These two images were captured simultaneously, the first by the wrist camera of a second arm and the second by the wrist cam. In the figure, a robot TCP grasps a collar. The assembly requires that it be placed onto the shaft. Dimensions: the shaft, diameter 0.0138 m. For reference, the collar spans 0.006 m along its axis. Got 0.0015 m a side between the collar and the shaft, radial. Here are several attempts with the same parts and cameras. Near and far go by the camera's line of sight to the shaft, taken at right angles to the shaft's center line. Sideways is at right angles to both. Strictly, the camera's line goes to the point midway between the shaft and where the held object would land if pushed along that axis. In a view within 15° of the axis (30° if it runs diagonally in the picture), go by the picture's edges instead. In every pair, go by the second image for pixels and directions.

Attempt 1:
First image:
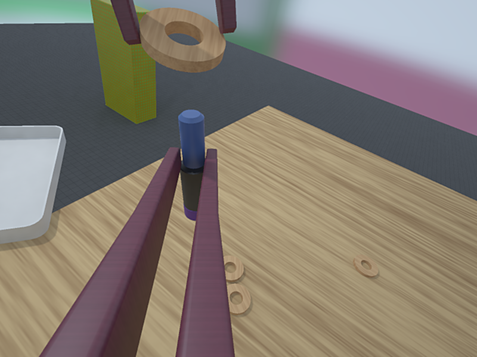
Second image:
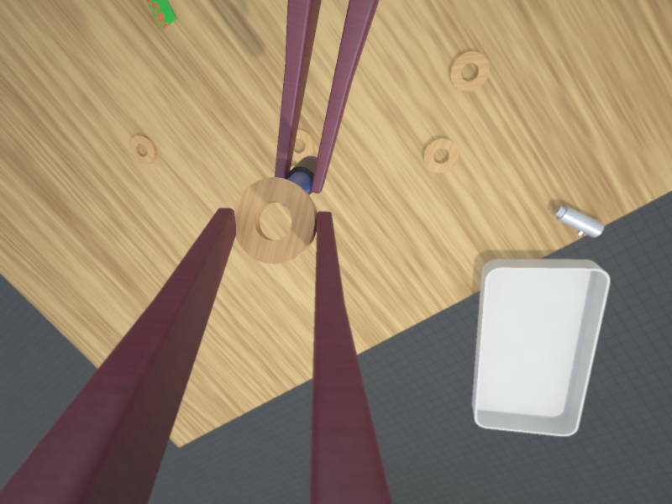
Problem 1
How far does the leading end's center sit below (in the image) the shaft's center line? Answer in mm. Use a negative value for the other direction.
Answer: 2.9
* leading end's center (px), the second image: (277, 221)
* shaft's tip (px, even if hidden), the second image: (289, 196)
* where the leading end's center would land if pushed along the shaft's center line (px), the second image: (291, 201)

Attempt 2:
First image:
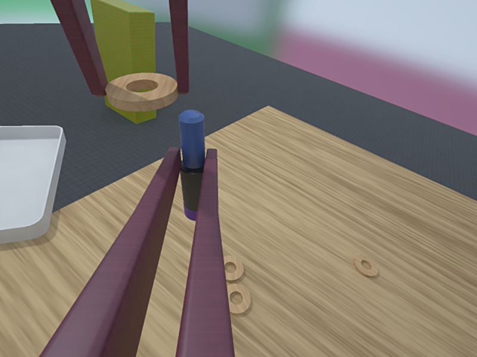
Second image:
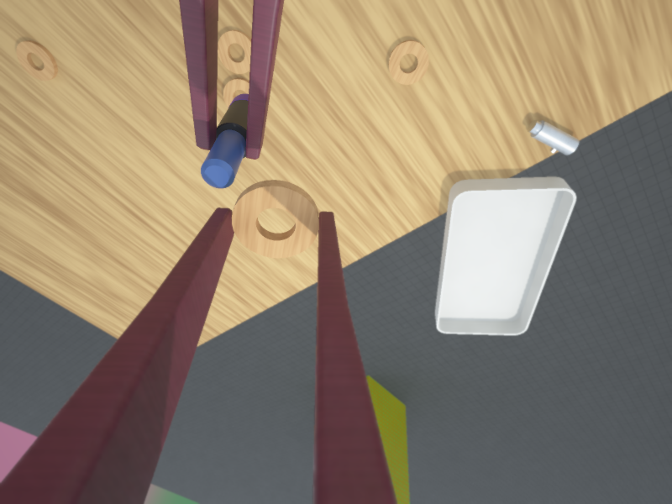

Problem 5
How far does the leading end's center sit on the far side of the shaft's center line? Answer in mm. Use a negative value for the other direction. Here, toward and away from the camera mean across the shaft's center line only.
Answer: 8.2
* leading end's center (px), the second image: (276, 217)
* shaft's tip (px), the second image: (216, 176)
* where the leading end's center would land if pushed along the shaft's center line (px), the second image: (277, 213)

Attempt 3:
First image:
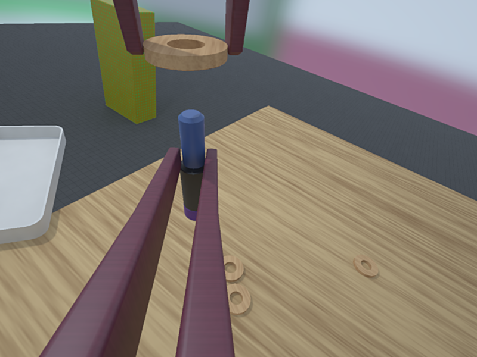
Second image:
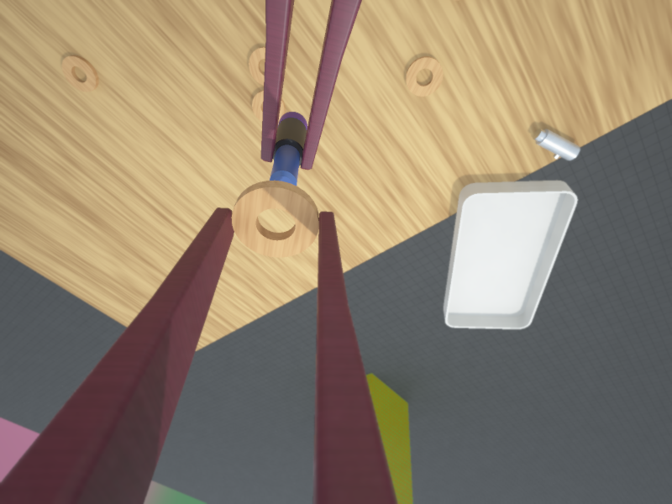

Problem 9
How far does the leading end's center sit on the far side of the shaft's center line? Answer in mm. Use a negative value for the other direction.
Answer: 0.0
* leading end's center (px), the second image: (277, 217)
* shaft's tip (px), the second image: (282, 185)
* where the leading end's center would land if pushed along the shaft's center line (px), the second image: (282, 185)

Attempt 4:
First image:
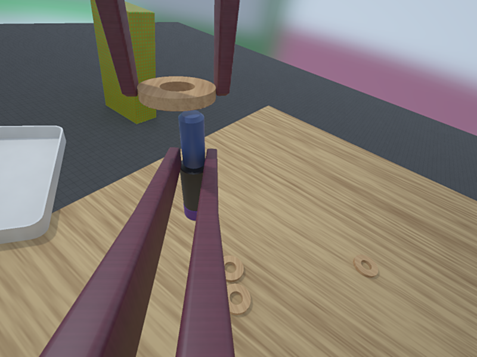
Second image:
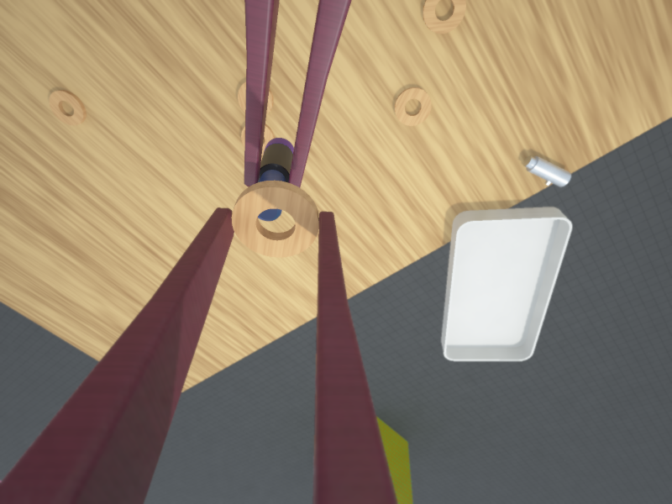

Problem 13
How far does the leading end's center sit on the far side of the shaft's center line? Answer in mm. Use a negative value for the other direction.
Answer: -3.4
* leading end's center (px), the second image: (277, 217)
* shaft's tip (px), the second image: (266, 210)
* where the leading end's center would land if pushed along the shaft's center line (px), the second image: (278, 206)
